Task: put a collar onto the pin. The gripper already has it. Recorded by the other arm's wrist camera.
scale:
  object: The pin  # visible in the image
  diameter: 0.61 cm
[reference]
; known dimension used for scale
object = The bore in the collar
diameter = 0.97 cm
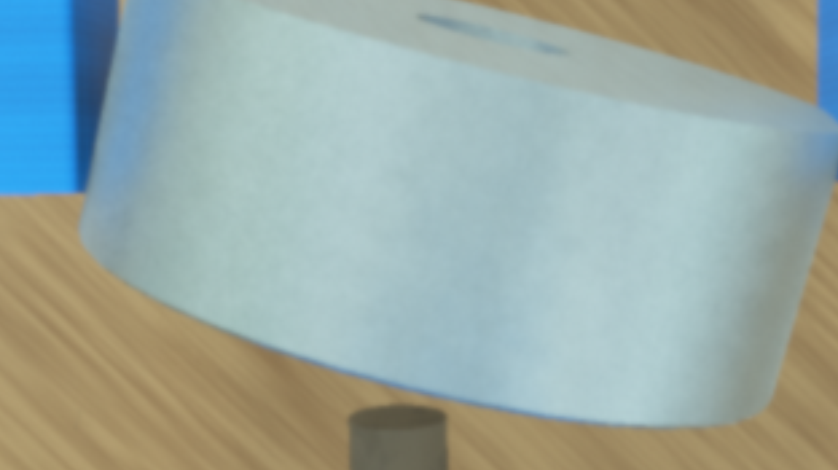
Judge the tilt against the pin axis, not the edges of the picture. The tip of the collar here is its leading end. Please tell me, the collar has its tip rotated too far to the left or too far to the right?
Too far to the left.
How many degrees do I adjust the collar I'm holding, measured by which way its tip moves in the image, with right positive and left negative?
15°
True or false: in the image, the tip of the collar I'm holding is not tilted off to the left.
False
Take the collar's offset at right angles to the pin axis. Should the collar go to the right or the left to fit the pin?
It should go to the left.
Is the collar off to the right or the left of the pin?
It's off to the right.
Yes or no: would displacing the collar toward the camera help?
Yes
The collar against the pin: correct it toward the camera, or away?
toward the camera
